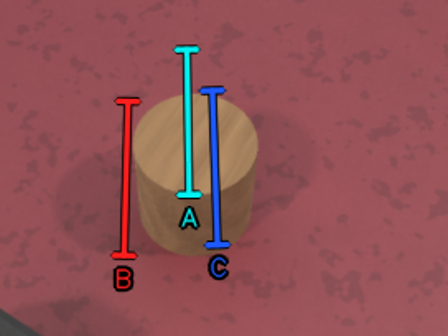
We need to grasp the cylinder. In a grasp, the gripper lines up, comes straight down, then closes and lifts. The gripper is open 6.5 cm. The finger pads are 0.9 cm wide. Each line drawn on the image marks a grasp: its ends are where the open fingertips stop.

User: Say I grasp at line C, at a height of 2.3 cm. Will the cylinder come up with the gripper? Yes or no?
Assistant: Yes
